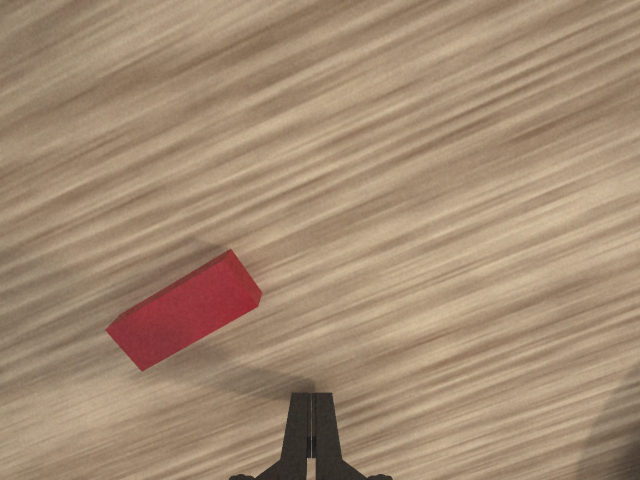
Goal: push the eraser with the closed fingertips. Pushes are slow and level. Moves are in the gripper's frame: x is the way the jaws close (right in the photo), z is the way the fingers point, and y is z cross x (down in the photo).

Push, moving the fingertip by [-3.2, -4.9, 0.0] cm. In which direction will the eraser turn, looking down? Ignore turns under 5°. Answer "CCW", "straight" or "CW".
CCW

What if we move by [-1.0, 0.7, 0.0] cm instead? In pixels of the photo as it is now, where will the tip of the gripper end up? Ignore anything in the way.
[288, 416]
